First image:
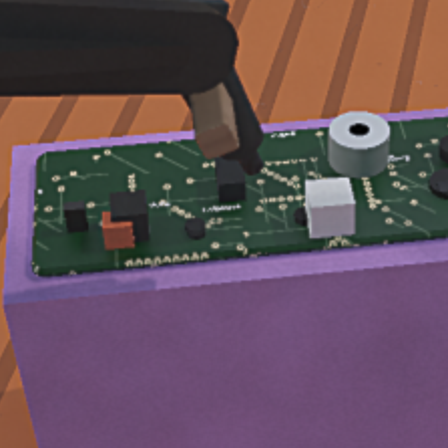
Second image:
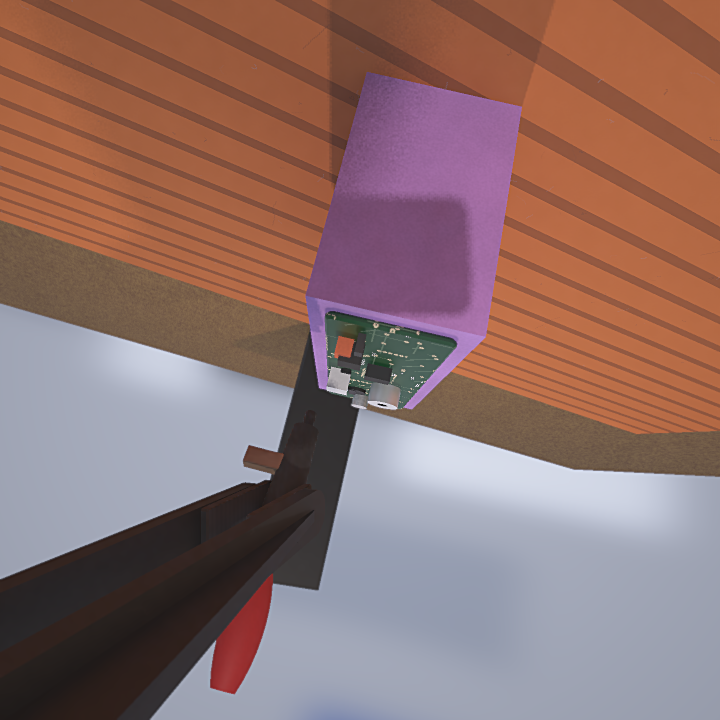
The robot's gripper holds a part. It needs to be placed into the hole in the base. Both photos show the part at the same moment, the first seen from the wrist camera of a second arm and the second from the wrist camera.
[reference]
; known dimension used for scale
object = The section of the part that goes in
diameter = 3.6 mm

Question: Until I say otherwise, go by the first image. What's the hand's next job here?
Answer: Tilt the part's tail end 19.6 degrees right and 4.5 degrees away from the camera, pivoting on its tip. Move the part 19.1 mm right and 26.6 mm away from the camera. Then slide it straight in.

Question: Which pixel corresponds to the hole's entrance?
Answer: (359, 129)

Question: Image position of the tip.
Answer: (254, 168)

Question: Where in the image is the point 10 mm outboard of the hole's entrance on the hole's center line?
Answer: (360, 86)

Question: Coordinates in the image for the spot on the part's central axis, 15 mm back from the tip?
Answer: (220, 104)

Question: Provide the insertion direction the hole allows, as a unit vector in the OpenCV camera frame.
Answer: [0.01, 0.73, 0.68]

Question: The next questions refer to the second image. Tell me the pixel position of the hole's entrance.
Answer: (382, 405)

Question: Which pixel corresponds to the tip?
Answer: (311, 412)

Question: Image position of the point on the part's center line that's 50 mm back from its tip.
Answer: (260, 571)

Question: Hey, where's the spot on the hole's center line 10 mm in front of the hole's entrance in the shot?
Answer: (376, 430)

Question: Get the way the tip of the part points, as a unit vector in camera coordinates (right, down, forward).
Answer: [0.21, -0.79, 0.58]

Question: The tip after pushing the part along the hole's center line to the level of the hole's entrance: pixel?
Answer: (320, 378)

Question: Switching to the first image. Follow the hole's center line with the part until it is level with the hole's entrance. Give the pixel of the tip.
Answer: (256, 221)
